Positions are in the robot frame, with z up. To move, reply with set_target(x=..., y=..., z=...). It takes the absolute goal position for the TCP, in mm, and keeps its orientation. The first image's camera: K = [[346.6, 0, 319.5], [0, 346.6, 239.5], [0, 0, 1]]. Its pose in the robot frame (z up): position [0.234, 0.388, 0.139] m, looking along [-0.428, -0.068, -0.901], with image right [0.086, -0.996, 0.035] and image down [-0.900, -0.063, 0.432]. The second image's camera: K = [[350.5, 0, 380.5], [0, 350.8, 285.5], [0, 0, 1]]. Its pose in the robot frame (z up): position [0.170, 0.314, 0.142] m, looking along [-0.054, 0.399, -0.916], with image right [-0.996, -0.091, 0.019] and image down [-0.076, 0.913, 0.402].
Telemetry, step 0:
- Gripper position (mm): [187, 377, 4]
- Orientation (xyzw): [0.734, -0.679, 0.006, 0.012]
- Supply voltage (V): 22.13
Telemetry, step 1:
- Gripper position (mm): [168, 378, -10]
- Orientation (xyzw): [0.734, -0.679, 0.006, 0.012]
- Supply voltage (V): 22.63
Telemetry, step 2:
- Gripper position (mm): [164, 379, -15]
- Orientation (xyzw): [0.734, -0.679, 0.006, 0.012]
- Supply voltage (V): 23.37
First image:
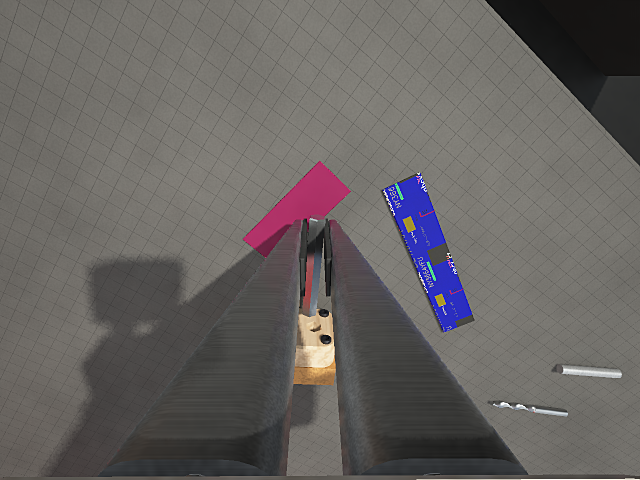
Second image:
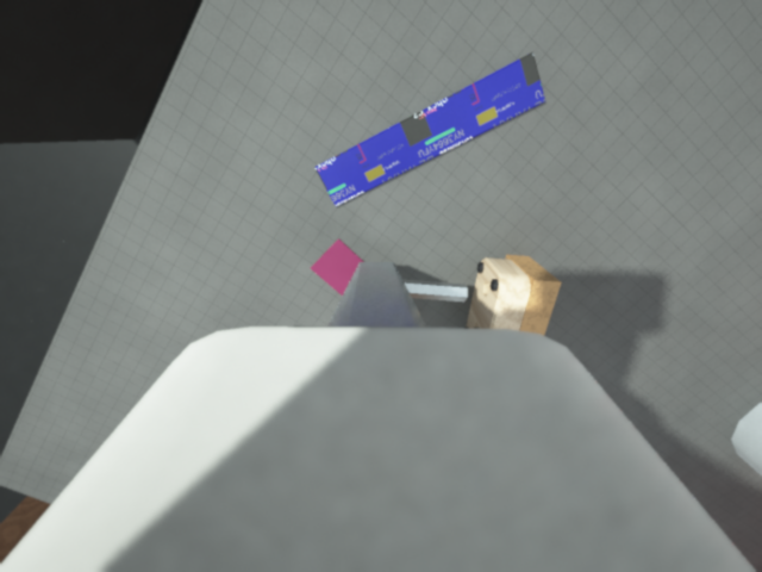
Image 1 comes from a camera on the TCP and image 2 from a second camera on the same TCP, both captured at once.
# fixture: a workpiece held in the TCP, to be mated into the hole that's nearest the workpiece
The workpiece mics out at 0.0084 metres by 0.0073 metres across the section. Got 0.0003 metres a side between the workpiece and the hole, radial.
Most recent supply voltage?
23.37 V

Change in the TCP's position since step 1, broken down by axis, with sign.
[-4, 1, -5]
